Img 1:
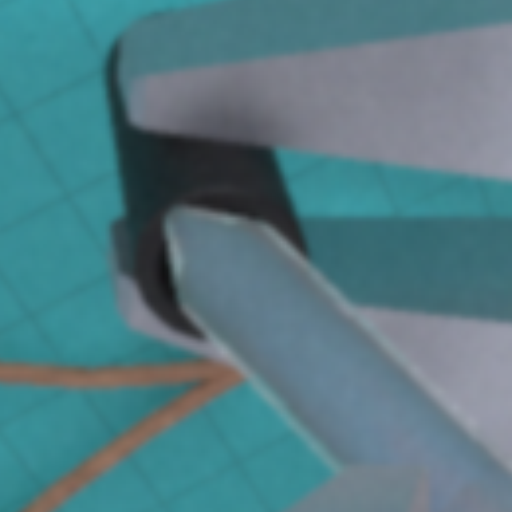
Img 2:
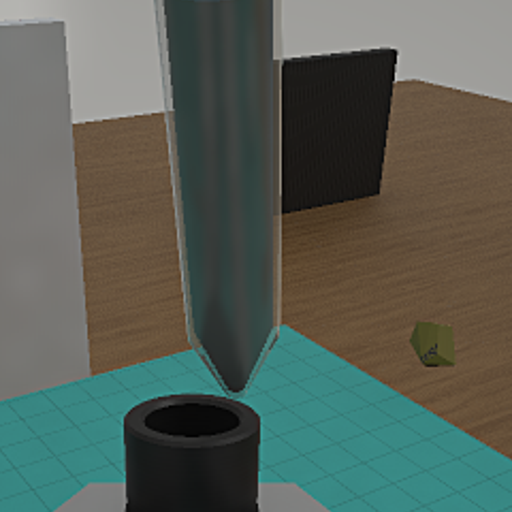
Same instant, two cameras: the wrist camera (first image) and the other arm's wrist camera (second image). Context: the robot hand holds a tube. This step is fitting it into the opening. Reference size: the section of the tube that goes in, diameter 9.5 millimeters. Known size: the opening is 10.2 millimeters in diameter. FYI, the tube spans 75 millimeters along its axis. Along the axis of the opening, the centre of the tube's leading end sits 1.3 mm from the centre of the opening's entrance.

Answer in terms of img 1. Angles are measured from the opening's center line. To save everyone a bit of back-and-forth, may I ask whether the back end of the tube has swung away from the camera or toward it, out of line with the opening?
Away
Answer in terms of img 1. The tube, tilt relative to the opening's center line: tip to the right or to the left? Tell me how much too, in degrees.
left, 21°
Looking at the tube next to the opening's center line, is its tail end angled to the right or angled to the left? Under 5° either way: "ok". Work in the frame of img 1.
right
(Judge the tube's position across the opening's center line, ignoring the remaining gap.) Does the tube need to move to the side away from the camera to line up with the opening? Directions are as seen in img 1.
Yes
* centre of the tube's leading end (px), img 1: (178, 219)
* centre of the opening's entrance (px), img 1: (223, 268)
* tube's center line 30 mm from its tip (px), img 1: (383, 427)
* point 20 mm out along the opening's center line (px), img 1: (253, 391)
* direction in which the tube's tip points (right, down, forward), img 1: [-0.62, -0.59, 0.51]
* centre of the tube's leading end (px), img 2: (236, 391)
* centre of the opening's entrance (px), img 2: (192, 416)
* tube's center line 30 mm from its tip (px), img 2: (224, 128)
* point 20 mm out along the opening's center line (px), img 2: (192, 221)
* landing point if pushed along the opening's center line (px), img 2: (235, 402)
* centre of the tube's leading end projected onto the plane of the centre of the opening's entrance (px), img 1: (177, 212)
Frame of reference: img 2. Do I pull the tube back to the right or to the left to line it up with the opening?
left
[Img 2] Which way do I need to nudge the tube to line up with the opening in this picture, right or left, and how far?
Left, 4.8 mm
